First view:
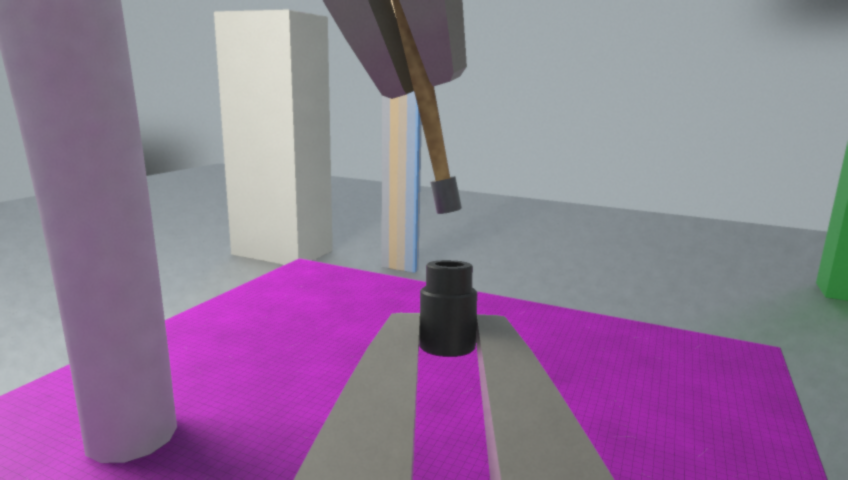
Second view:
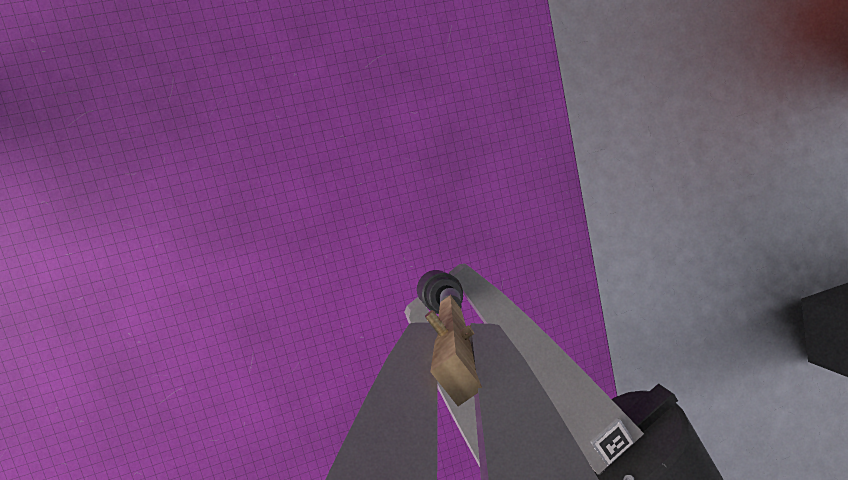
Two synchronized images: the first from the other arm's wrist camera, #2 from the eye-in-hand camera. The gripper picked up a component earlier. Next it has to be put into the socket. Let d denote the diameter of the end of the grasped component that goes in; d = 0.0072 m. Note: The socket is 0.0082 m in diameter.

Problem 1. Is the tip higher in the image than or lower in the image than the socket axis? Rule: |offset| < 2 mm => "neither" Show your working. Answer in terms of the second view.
Tip at [450, 297], socket at [446, 296]
Gap along the axis ≈ 14.5 mm
Pushed straight in, it lands at [442, 292]
Its miss has a component of 3.5 px up in the image
Scale that way ≈ 2.71 px/mm
Offset = 3.5 / 2.71 = 1.3 mm
Answer: neither

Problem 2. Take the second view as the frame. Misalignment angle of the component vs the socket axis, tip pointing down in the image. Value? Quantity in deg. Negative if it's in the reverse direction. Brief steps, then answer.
Tip at [450, 297]
50 mm back along its center line: [454, 353]
If it were straight, that would be at [487, 322]
The difference has a component of 31.7 px down in the image
At about 3.93 px/mm, that's 31.7 / 3.93 = 8.1 mm
Its back end leans asin(8.1 / 50) = 9° that way, so its tip points up in the image
Answer: -9

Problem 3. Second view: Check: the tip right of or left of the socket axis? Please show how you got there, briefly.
Tip at [450, 297], socket at [446, 296]
Gap along the axis ≈ 14.5 mm
Pushed straight in, it lands at [442, 292]
Its miss has a component of 3.8 px left
Scale that way ≈ 2.66 px/mm
Offset = 3.8 / 2.66 = 1.4 mm
Answer: left
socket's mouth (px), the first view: [449, 264]
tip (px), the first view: [449, 211]
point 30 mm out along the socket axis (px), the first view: [452, 154]
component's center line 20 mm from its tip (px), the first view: [434, 139]
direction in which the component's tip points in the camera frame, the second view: [0.02, -0.16, 0.99]
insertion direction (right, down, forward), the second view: [-0.15, 0.00, 0.99]
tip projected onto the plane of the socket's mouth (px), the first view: [448, 262]

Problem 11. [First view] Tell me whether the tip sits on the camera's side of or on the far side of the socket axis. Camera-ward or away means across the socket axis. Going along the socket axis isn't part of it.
far side
